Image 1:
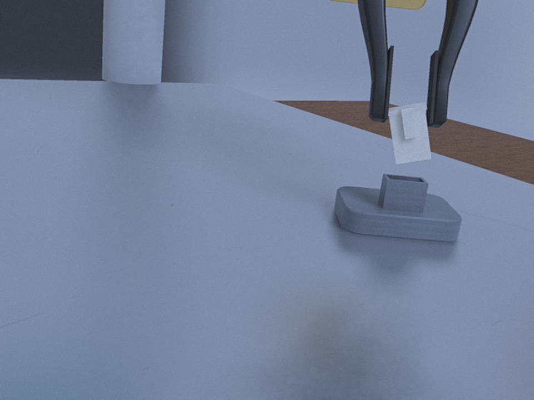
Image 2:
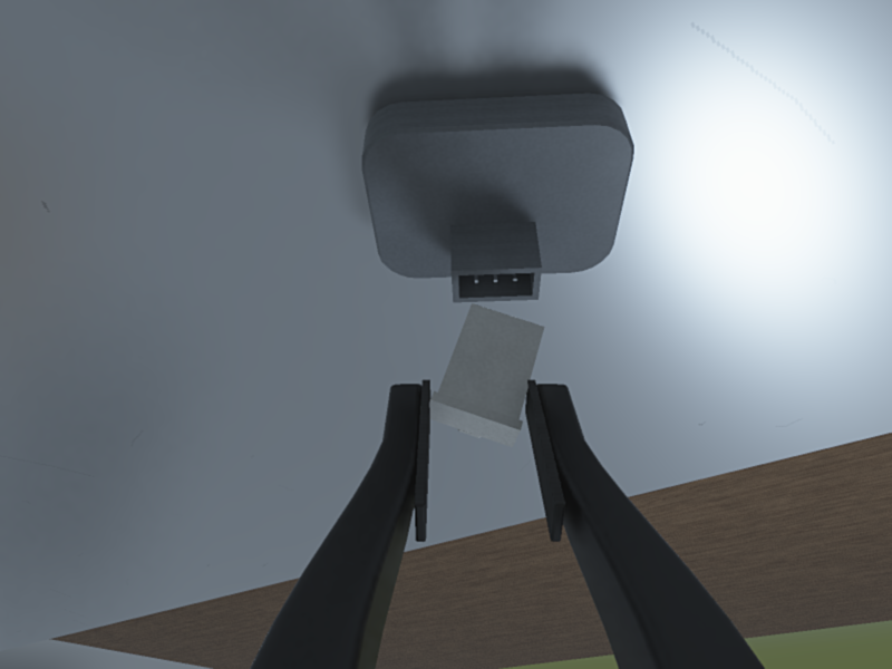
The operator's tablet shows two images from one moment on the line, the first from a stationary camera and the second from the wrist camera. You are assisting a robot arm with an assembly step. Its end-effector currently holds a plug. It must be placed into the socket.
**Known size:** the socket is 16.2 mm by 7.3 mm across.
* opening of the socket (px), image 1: [405, 178]
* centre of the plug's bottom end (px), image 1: [413, 160]
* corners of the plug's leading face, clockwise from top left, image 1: [395, 160], [429, 155], [431, 159], [396, 165]
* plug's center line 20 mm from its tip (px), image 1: [407, 117]
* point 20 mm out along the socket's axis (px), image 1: [413, 136]
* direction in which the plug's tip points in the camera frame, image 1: [0.20, 0.93, 0.31]
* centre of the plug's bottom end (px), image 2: [505, 323]
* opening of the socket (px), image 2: [495, 285]
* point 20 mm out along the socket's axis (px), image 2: [501, 361]
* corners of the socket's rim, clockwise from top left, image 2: [458, 275], [534, 272], [532, 295], [459, 298]
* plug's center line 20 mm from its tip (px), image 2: [479, 402]
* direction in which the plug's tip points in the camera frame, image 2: [0.30, -0.76, 0.58]
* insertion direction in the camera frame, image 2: [0.00, -0.79, 0.62]
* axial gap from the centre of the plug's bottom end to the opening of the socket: 9.3 mm
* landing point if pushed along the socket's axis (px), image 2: [502, 290]
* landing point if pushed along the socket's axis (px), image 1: [409, 179]

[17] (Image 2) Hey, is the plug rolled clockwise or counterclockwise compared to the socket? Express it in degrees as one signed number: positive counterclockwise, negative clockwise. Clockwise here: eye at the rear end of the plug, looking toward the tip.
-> -10

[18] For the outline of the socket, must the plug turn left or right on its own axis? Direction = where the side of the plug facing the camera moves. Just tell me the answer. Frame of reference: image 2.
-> left

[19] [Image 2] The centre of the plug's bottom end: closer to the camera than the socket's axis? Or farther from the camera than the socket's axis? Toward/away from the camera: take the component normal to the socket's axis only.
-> farther

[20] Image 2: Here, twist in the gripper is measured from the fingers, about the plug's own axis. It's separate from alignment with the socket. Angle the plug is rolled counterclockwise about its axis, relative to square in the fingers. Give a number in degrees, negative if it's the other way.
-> -7
